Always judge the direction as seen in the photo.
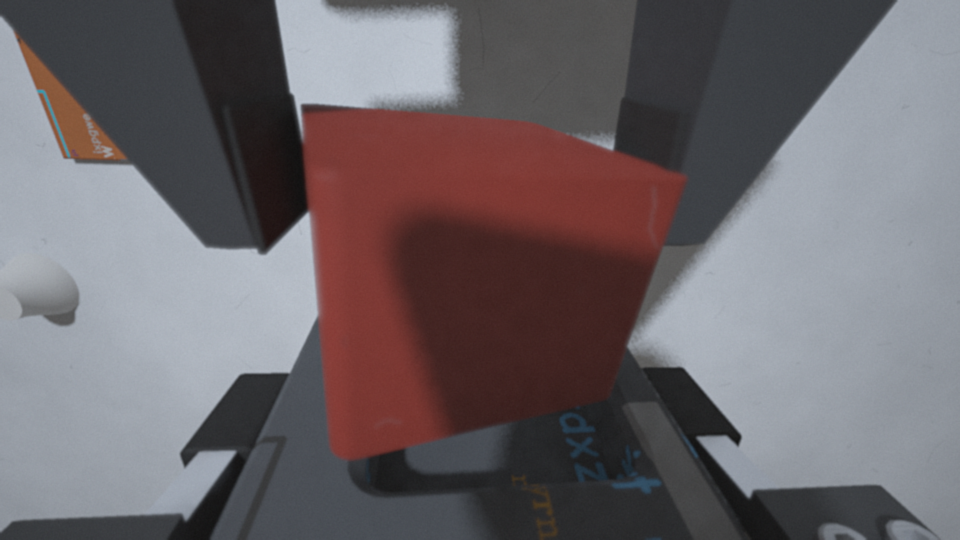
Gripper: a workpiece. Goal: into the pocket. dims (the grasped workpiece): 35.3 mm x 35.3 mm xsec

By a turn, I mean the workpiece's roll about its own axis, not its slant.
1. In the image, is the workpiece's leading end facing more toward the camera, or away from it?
away
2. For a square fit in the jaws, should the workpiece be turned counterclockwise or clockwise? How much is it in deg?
19° clockwise
